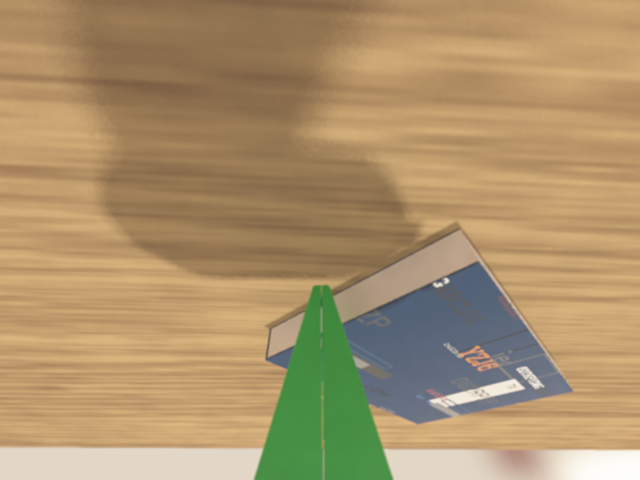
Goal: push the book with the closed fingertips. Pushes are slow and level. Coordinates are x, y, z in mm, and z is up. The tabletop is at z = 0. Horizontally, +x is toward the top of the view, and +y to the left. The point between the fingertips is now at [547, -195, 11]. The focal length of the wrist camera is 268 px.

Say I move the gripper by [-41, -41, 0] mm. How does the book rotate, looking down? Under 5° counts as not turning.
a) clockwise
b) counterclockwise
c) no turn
c

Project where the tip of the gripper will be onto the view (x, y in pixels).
[391, 332]

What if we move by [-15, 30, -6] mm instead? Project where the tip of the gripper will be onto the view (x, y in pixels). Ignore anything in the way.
[265, 298]
